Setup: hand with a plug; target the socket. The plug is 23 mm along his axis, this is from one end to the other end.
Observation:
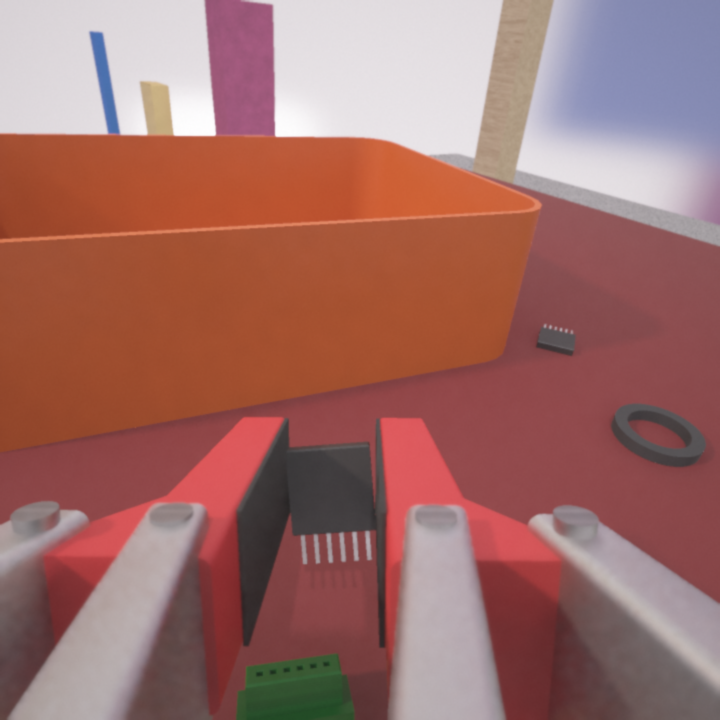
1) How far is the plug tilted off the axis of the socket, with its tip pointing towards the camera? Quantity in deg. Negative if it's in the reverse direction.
7
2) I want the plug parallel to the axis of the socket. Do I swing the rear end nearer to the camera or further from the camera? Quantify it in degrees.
7° nearer
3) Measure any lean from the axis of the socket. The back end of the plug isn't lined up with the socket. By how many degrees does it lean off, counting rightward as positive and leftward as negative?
-3°
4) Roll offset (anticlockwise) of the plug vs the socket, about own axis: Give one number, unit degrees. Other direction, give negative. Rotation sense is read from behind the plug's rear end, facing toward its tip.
-12
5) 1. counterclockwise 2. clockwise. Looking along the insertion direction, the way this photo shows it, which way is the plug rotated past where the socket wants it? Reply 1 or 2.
2
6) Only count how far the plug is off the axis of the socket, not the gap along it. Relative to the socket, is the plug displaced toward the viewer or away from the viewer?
Away from the viewer
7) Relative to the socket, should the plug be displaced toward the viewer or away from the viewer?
Toward the viewer
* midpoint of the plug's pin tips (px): [337, 561]
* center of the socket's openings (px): [293, 668]
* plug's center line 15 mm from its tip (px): [331, 486]
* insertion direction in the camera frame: [0.00, 0.99, 0.17]
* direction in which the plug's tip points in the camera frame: [0.08, 1.00, 0.05]
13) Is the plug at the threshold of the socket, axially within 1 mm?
no
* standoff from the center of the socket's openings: 18.4 mm
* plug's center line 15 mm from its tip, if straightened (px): [336, 489]
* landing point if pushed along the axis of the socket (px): [338, 643]
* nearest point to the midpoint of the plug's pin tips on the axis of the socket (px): [290, 580]
